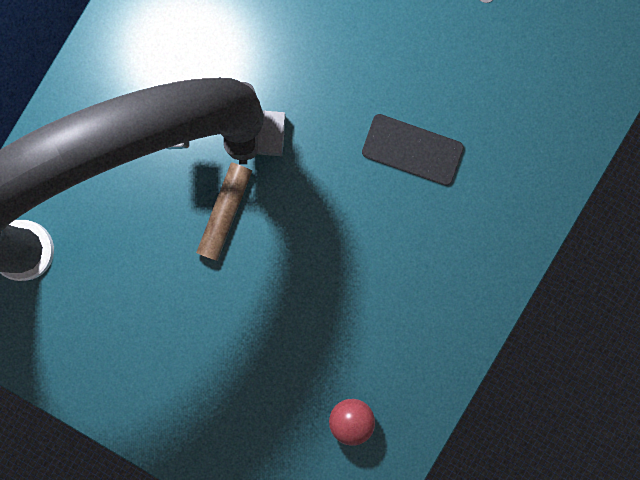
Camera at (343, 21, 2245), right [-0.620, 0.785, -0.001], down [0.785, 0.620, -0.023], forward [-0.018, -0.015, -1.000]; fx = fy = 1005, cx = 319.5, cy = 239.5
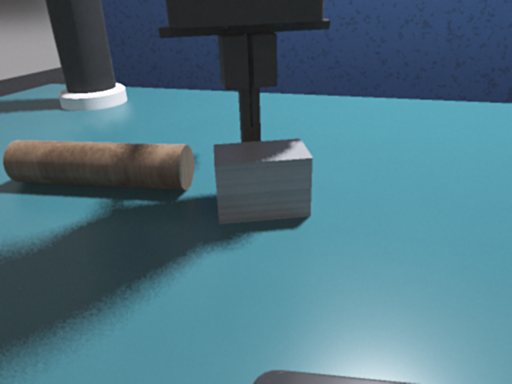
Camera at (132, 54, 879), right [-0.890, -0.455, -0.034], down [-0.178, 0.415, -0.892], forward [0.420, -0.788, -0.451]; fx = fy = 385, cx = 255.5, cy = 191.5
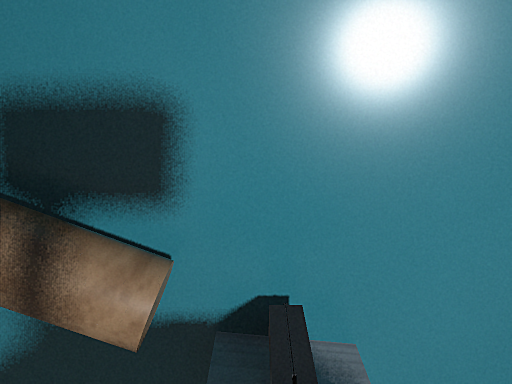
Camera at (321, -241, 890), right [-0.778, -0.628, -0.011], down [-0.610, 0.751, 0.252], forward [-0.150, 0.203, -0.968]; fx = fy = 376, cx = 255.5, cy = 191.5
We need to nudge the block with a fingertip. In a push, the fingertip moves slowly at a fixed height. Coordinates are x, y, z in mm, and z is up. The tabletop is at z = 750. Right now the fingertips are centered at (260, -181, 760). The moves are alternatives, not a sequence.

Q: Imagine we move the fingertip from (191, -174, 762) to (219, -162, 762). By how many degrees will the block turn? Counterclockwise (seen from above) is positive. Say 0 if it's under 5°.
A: 0

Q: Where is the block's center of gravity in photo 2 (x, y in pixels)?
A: (261, 179)

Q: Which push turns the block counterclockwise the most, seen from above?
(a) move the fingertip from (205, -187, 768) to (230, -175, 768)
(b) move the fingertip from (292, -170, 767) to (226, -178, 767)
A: (a)

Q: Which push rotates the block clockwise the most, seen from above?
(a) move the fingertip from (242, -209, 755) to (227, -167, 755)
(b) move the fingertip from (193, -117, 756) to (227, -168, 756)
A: (a)
